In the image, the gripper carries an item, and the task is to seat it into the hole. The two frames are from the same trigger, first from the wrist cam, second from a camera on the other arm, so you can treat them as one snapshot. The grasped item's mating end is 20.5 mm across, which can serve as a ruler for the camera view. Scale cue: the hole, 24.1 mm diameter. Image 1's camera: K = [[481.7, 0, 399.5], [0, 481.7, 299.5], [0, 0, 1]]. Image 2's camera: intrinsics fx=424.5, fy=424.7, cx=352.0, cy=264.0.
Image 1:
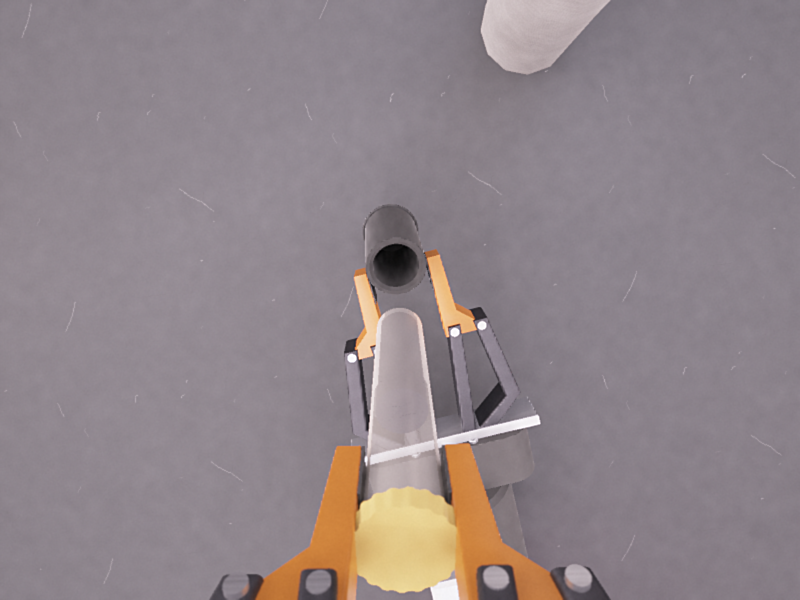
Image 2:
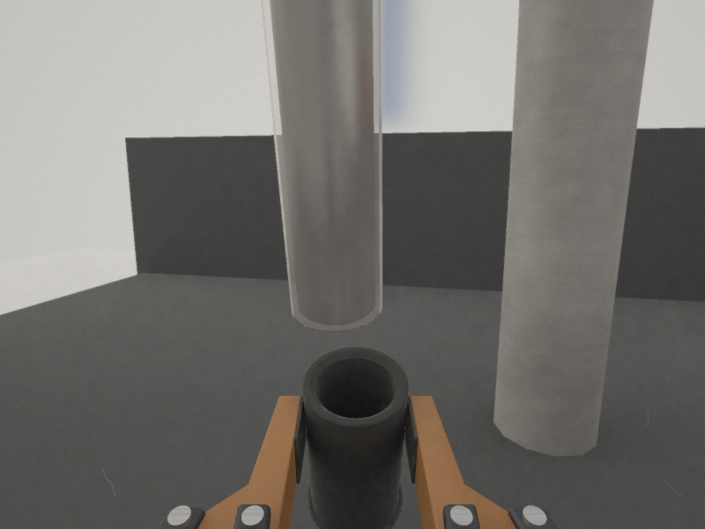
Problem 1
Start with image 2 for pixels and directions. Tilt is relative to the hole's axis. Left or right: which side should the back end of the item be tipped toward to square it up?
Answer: Right
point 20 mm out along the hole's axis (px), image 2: [355, 329]
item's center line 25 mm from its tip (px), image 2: [331, 202]
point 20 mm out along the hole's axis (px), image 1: [398, 283]
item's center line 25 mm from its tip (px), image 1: [400, 352]
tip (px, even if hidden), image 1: [399, 327]
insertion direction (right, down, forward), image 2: [0.00, 0.86, 0.50]
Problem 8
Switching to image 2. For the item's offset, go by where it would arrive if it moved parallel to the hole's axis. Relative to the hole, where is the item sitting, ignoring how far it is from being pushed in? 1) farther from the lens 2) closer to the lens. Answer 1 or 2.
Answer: 2
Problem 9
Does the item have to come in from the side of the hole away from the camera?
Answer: No
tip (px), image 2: [337, 310]
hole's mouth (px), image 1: [396, 267]
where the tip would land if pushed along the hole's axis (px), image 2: [339, 420]
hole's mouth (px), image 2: [355, 381]
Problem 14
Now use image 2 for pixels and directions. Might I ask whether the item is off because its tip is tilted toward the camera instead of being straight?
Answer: Yes
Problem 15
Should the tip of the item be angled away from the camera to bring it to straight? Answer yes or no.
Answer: yes
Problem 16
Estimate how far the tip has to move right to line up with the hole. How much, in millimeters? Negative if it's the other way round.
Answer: 5
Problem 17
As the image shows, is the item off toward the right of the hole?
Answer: No
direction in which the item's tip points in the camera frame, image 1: [-0.01, -0.35, 0.94]
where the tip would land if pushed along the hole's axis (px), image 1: [394, 292]
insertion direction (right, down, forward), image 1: [-0.07, -0.45, 0.89]
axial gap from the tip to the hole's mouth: 37 mm
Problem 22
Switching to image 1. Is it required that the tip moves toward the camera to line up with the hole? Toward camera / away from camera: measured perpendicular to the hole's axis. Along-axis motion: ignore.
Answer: yes
